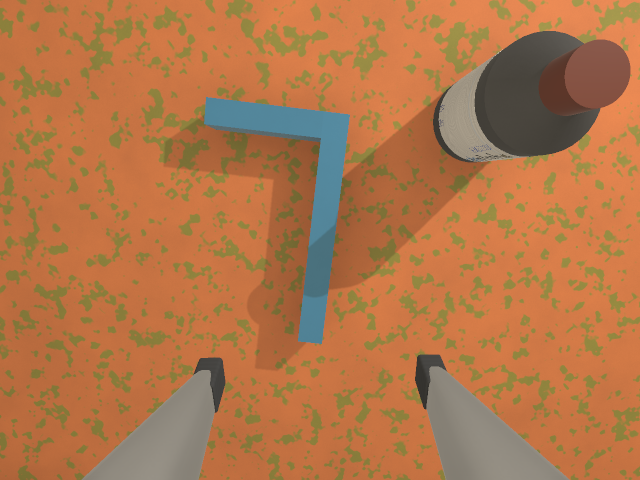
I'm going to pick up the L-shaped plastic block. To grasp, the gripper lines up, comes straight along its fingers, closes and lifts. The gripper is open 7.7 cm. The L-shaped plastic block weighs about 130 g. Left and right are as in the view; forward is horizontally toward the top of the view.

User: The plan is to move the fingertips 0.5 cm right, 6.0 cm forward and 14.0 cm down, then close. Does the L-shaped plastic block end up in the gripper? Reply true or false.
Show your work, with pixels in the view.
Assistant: Open fingertips: (271, 201) and (378, 200)
Their height above the table: 2.5 cm
Way in: clear.
The fingers overlap it by 0.9 cm from their tips.
Width at the pads: 1.9 cm
Once gripped, the pads press on it about 5° from head-on.
Weight: about 130 g
Center of mass: (304, 195)
The pads can hold that.
Answer: true

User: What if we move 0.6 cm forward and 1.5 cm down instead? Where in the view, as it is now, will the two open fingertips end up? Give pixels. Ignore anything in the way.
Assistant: (231, 341) and (407, 338)

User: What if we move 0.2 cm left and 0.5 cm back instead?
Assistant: (219, 383) and (409, 380)

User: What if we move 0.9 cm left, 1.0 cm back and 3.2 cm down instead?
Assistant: (221, 360) and (380, 358)

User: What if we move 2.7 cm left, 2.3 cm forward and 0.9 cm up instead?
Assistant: (145, 324) and (351, 320)
